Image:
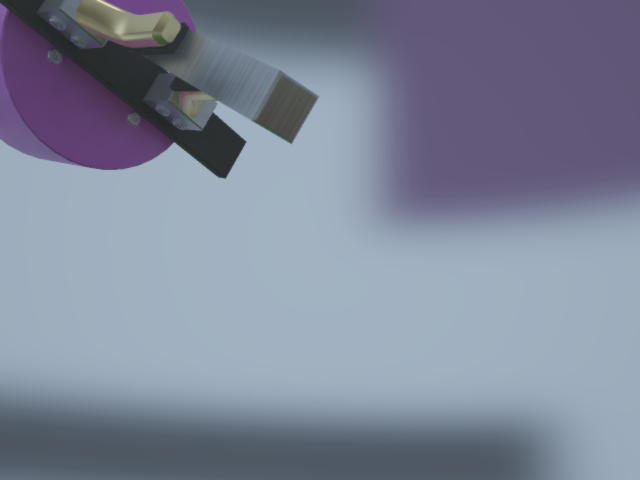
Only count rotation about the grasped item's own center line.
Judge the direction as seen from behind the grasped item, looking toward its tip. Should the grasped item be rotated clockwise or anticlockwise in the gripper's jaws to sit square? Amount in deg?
anticlockwise, 11 degrees
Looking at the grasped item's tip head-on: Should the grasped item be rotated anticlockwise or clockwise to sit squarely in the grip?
clockwise
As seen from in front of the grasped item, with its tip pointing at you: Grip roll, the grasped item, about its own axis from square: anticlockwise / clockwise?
anticlockwise
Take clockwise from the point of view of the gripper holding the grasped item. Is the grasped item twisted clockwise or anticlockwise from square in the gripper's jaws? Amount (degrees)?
clockwise, 11 degrees
